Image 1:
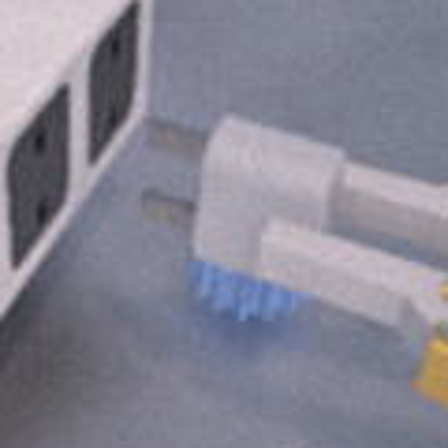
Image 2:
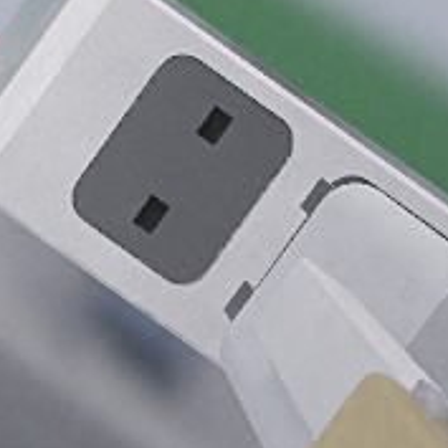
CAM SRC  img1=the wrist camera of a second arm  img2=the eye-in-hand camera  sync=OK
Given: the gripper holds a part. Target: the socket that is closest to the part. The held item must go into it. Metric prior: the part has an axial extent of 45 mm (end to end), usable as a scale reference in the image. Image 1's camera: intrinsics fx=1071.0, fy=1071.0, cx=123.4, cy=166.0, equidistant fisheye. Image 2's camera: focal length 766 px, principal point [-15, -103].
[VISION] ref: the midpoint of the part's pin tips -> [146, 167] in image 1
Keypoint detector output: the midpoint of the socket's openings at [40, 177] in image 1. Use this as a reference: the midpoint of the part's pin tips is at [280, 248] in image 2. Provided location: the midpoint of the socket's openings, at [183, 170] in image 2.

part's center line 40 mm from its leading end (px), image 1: [307, 218]
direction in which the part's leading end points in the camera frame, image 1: [-0.91, -0.29, 0.29]
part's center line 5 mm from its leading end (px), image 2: [292, 262]
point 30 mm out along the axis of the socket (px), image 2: [230, 235]
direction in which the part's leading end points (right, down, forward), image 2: [0.00, 0.00, 1.00]
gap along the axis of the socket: 21.8 mm
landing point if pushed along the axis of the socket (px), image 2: [238, 199]
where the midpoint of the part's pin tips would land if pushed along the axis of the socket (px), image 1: [64, 141]

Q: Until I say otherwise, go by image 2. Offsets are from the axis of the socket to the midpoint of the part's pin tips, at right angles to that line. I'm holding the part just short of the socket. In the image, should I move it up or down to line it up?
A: up

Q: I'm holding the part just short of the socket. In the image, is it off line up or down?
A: down
